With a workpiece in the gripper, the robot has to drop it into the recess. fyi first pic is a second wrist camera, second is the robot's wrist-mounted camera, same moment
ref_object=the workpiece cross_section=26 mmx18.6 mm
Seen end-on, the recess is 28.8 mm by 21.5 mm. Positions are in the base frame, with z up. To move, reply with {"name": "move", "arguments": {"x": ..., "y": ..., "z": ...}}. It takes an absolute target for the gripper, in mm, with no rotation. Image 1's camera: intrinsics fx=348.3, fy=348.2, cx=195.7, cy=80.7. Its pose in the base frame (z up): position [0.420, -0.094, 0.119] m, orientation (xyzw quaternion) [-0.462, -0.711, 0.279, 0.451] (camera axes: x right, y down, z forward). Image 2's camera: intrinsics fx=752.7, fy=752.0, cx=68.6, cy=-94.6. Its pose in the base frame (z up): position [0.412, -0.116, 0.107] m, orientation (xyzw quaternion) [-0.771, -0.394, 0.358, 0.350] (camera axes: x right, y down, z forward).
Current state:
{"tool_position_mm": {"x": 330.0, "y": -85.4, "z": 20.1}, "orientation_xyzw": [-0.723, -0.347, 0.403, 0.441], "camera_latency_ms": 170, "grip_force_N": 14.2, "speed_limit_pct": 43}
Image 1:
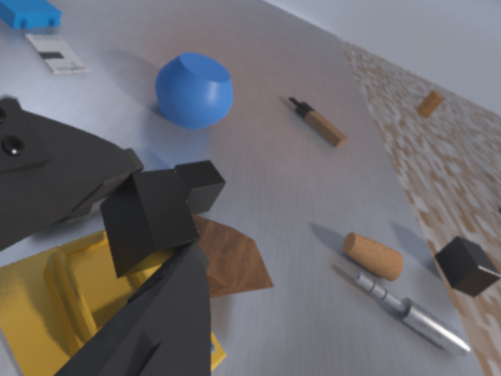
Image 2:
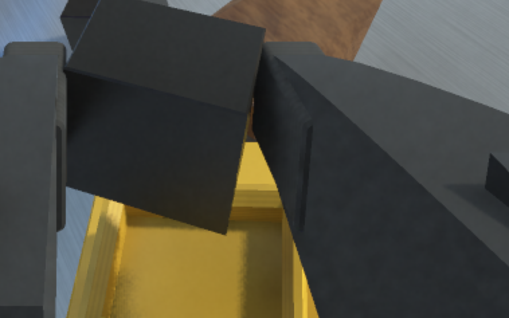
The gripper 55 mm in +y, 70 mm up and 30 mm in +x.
{"name": "move", "arguments": {"x": 360.0, "y": -30.4, "z": 90.1}}
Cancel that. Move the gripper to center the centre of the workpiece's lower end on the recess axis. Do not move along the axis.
{"name": "move", "arguments": {"x": 336.6, "y": -86.6, "z": 20.1}}
